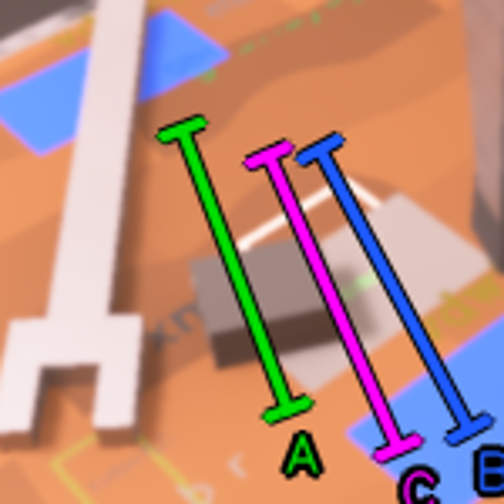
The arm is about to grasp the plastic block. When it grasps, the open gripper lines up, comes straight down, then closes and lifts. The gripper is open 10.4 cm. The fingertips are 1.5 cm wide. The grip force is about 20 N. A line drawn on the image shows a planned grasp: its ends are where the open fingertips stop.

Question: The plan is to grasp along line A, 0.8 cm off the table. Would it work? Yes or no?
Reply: Yes
